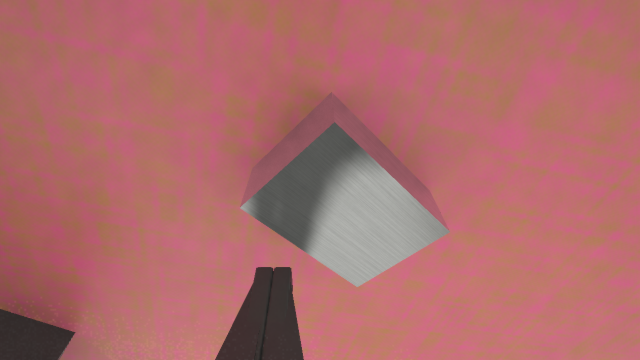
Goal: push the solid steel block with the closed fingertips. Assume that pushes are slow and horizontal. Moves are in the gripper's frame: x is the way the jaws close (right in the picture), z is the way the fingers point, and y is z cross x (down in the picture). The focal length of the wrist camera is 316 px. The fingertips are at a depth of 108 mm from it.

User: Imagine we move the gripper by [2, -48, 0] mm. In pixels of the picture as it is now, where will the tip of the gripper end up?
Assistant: [269, 157]

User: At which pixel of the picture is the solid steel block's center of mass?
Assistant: [345, 198]

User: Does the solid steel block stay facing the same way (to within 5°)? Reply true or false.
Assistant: false

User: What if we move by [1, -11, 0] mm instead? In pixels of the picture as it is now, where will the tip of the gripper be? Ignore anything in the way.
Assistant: [274, 255]

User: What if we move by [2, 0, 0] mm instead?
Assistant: [281, 276]

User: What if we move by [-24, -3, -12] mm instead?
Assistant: [192, 304]

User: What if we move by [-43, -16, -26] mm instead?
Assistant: [80, 321]

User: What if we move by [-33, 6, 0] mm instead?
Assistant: [182, 289]
